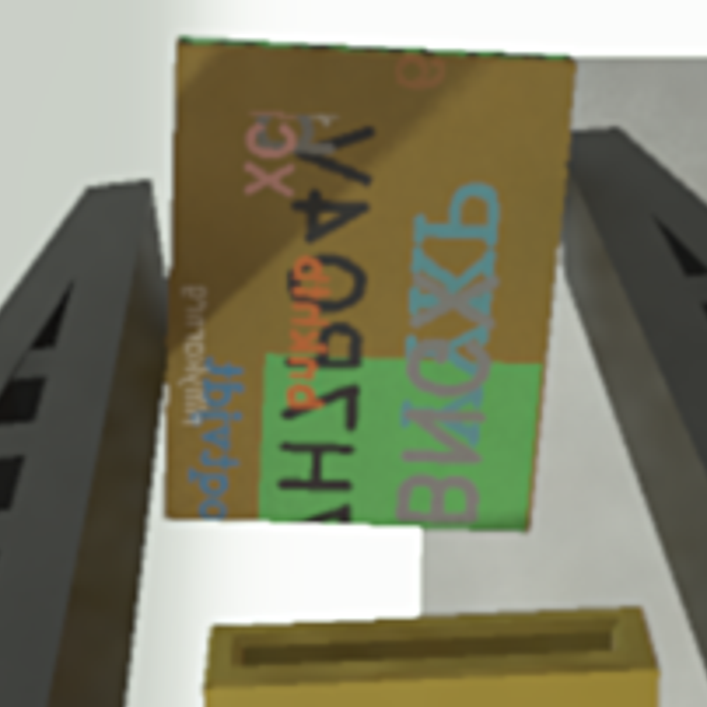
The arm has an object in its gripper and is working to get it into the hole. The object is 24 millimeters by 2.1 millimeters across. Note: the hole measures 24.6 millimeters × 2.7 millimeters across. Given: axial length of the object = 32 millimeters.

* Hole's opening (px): (427, 641)
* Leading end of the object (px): (346, 520)
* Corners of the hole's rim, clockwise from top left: (241, 638), (612, 622), (618, 645), (239, 661)
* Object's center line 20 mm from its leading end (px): (364, 235)
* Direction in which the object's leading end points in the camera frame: [-0.05, 0.94, 0.35]
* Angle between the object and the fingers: 90°
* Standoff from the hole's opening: 0.77 cm
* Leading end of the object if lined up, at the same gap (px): (423, 538)
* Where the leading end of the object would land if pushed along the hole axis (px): (352, 621)
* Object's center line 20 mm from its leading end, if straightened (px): (330, 236)
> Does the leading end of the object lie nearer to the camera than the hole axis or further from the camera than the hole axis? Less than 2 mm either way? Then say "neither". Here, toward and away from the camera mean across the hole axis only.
Further
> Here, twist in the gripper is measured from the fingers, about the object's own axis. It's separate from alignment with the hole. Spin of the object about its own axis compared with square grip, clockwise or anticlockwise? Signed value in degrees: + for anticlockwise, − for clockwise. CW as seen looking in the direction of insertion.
0
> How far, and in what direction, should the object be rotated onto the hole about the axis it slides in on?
2 degrees clockwise
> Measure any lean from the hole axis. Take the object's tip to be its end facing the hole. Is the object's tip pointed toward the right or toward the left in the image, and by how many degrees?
Toward the left, 6°
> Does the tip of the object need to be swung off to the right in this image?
Yes.
